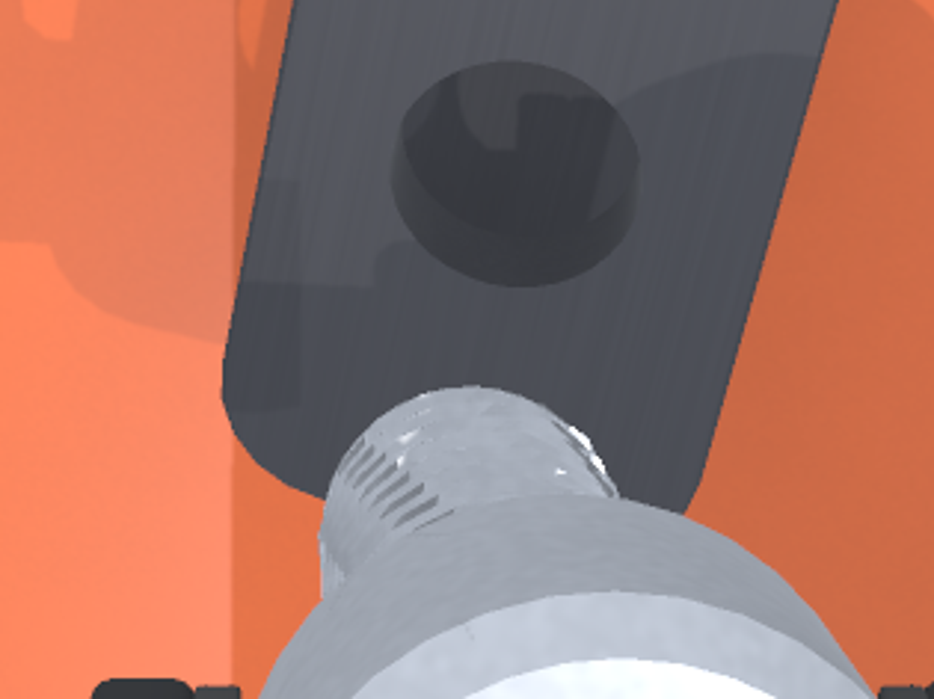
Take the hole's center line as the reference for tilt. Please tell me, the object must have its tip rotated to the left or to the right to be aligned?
To the right.

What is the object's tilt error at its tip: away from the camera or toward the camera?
The tip is off by 19° away from the camera.

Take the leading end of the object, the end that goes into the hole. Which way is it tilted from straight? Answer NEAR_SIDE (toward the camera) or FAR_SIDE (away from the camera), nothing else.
FAR_SIDE
